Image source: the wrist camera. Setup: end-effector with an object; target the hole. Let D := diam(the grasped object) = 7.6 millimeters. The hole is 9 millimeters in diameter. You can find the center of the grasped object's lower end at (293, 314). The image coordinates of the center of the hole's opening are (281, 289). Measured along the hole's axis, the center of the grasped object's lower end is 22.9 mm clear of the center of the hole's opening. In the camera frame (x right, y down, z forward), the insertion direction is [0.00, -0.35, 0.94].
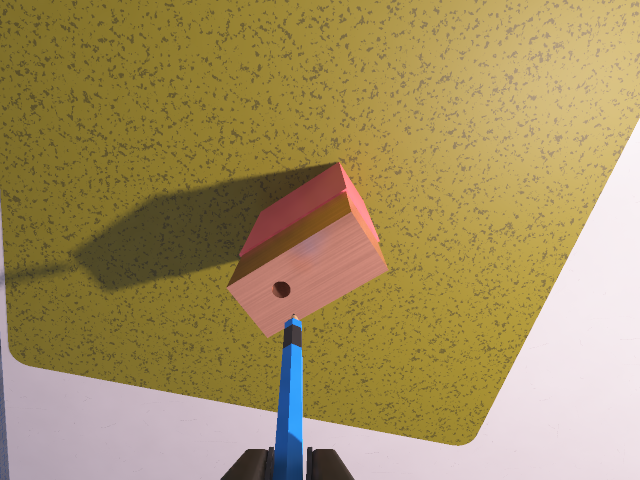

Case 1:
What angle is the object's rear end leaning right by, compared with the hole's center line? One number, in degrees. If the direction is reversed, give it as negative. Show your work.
Leading end at (293, 314)
50 mm back along its center line: (290, 396)
If it were straight, that would be at (283, 404)
The difference has a component of 6.4 px right
At about 3.37 px/mm, that's 6.4 / 3.37 = 1.9 mm
Its rear end leans asin(1.9 / 50) = 2° that way, so its leading end points left
Answer: 2

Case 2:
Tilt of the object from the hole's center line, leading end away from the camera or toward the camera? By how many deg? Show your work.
If it were straight, the object would be seen about 32° from end-on
It's seen about 29° from end-on
Its rear end leans 32 - 29 = 3° toward the camera, so its leading end points away from the camera
Answer: 3° away

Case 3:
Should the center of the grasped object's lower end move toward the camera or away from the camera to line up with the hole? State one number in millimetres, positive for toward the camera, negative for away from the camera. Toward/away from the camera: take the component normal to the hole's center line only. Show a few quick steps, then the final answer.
Leading end at (293, 314), hole at (281, 289)
Gap along the axis ≈ 22.9 mm
Pushed straight in, it lands at (296, 288)
Its miss has a component of 3.4 px toward the camera
Scale that way ≈ 1.87 px/mm
Offset = 3.4 / 1.87 = 1.8 mm
Answer: -1.8
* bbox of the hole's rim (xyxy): [271, 281, 290, 298]
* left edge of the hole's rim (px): (271, 288)
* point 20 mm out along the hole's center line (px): (276, 312)
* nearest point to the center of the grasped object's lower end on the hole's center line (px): (276, 315)
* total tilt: 4°
